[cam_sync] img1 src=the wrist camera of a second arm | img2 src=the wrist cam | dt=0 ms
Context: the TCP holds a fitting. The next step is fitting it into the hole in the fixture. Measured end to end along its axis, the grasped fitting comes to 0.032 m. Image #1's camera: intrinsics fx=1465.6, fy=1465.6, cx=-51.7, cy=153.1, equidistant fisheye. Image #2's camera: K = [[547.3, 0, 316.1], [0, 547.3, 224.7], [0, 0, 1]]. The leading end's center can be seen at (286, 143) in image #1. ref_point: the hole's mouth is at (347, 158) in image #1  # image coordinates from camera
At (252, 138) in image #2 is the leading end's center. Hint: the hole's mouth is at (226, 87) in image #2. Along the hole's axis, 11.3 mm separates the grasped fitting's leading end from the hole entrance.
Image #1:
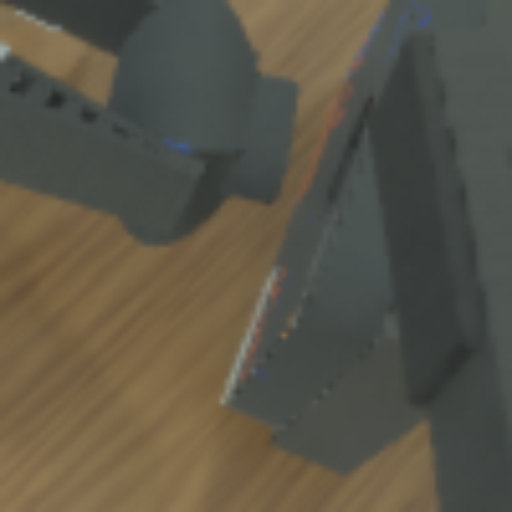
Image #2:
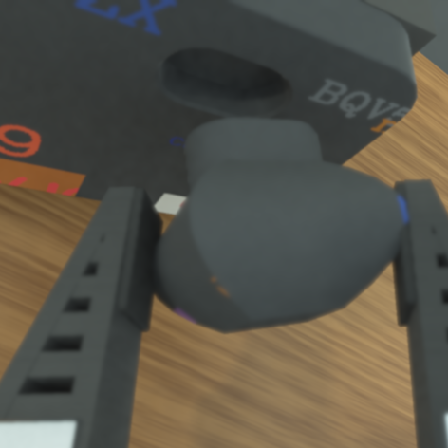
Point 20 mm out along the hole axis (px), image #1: (244, 114)
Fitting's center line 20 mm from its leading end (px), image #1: (175, 118)
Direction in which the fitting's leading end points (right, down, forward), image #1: [0.97, 0.21, -0.13]
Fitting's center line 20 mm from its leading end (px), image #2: (270, 249)
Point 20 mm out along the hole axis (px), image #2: (227, 185)
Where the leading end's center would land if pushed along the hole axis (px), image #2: (250, 84)
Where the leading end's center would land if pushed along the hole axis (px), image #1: (345, 168)
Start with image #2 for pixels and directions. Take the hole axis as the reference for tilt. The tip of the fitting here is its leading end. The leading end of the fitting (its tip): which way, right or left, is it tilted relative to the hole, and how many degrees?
Left, 7°
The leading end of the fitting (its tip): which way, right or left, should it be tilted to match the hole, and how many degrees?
Right, 7°
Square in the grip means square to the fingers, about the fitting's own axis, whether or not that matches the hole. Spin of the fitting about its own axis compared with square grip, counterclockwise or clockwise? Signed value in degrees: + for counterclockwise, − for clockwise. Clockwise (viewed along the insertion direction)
-27
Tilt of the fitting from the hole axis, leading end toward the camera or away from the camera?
Toward
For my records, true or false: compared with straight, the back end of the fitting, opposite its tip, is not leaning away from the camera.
False
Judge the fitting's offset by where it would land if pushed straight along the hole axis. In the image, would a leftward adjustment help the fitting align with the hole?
Yes
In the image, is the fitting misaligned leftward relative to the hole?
No
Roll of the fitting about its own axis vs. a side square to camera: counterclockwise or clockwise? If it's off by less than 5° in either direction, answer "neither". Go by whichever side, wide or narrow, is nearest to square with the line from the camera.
Clockwise
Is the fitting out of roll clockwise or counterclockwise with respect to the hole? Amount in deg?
8° counterclockwise
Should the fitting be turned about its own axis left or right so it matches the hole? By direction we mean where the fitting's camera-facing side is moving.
Right
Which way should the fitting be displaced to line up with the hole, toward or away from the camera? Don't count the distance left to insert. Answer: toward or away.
away
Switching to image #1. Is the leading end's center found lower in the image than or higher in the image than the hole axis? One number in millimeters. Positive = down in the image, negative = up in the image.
2
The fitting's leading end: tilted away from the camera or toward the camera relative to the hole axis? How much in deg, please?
2° away
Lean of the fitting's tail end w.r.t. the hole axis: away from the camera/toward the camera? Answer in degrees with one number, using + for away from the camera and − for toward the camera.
-2
